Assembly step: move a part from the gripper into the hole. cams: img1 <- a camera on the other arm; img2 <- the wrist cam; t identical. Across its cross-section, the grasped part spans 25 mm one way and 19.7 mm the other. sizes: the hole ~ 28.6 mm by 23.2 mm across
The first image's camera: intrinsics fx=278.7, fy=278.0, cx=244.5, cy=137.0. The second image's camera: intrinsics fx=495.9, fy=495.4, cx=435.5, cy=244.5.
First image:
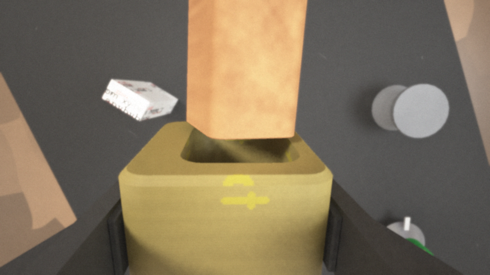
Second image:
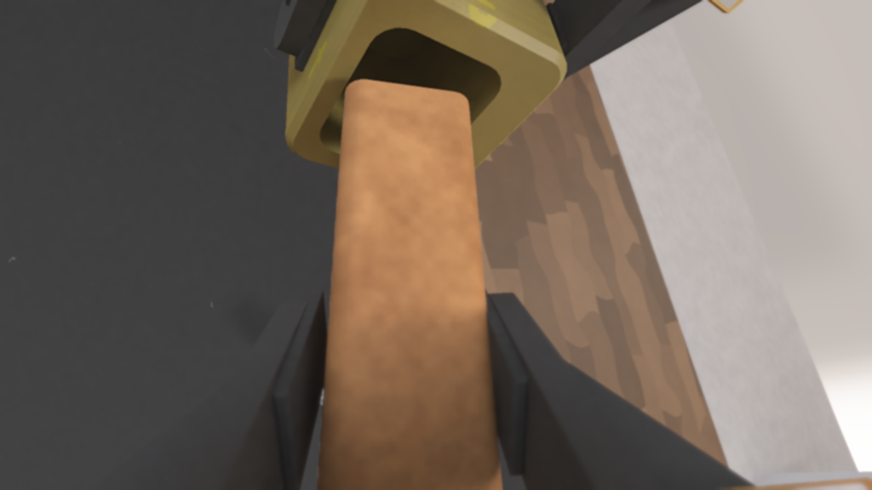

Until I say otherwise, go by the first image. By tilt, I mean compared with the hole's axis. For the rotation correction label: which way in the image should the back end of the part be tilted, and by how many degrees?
Left, 2°
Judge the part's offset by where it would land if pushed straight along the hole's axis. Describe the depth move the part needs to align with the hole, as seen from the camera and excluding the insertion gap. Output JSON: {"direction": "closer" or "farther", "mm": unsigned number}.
{"direction": "closer", "mm": 4.4}
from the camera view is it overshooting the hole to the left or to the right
to the left
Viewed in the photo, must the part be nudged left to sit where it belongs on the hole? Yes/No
No
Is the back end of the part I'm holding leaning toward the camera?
No.
